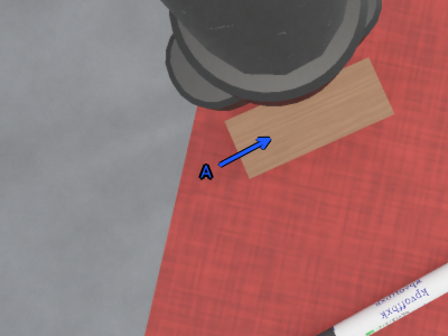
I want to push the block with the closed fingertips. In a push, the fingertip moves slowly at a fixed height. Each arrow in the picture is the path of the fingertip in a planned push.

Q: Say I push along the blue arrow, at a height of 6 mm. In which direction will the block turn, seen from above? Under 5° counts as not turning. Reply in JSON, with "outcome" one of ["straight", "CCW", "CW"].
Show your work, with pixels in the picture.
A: The push goes from (220, 164) to (268, 139).
In the picture, it goes mostly right.
The center of mass is at (308, 118).
The push's line passes through the center of mass.
Pushing right, through the center of mass, slides it with almost no turn.
Answer: {"outcome": "straight"}
